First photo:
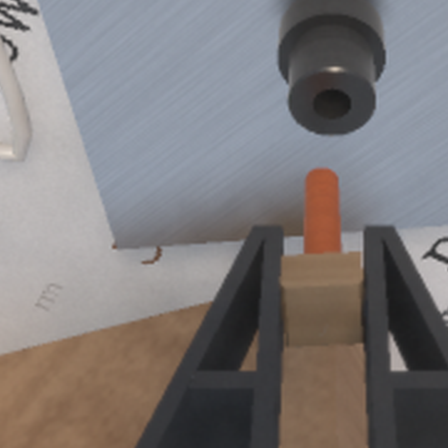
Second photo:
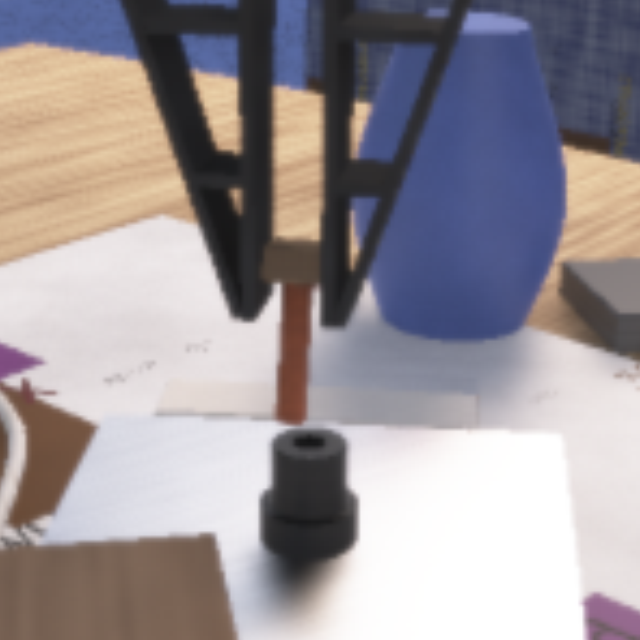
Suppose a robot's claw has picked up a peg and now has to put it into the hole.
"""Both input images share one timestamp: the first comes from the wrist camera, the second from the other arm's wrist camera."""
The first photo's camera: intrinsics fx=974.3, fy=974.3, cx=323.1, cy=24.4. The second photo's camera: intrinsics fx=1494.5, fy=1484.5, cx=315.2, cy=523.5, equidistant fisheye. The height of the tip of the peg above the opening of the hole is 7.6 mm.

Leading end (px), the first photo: [321, 182]
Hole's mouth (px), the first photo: [332, 104]
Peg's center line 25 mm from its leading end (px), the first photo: [323, 293]
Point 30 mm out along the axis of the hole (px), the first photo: [333, 259]
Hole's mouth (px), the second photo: [309, 442]
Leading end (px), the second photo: [290, 421]
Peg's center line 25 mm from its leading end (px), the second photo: [298, 267]
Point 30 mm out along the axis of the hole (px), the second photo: [311, 273]
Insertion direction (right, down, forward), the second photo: [-0.01, 0.87, 0.49]
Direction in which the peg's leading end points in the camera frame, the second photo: [-0.06, 0.94, 0.32]
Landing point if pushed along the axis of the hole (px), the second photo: [290, 463]
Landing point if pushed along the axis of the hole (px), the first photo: [321, 147]
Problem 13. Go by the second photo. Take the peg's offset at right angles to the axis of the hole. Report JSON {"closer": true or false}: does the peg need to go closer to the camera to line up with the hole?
{"closer": false}
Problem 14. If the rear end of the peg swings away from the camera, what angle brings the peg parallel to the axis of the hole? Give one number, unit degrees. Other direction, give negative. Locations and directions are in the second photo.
-10
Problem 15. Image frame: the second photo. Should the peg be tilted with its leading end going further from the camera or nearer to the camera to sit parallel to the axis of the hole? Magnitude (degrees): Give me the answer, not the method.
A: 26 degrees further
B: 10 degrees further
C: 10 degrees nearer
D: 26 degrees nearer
B
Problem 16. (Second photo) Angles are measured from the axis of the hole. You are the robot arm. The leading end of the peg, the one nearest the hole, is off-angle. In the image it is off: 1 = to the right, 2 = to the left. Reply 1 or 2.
2
